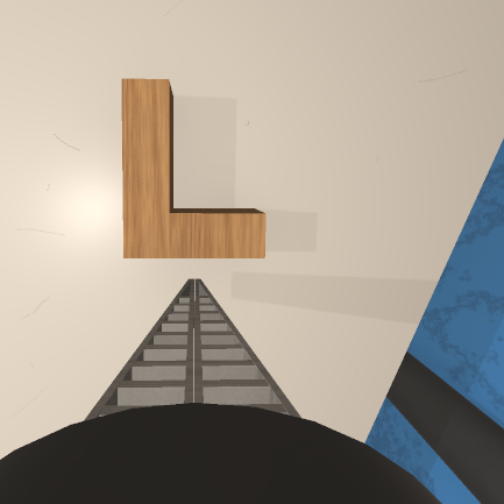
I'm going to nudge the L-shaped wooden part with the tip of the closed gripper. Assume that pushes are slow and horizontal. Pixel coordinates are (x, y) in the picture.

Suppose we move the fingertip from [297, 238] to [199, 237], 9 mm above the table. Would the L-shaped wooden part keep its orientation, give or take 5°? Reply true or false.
false
